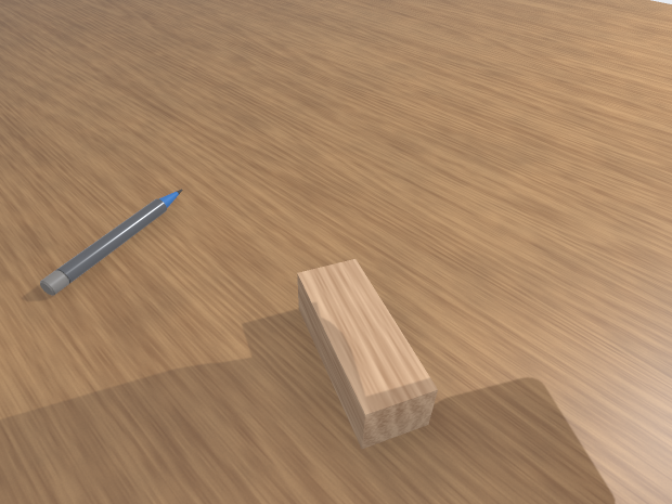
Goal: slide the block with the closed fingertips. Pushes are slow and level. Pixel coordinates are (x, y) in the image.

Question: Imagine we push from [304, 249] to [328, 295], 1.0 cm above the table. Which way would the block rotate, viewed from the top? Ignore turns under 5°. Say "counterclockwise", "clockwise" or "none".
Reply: none

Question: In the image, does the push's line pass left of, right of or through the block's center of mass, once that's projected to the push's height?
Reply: Through it

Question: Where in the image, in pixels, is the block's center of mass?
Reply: [358, 343]
